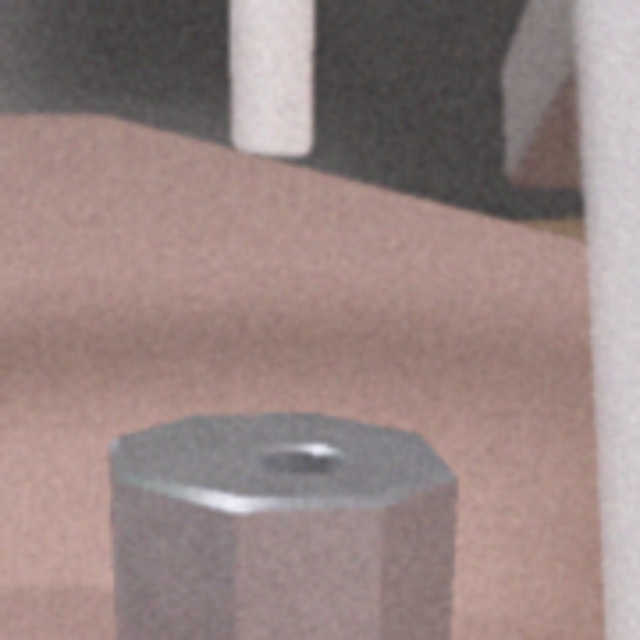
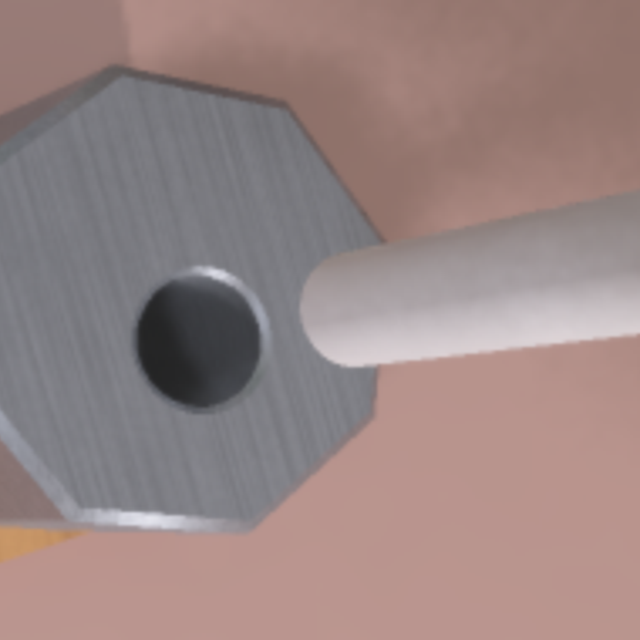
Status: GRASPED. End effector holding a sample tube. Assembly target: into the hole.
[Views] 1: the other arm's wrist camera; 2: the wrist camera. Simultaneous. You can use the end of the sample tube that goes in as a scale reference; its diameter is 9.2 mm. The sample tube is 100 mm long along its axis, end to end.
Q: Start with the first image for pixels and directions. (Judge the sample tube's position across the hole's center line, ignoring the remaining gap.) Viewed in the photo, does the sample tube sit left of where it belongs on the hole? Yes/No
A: Yes

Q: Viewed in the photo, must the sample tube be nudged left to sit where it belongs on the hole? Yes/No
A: No

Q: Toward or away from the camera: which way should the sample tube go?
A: Away from the camera
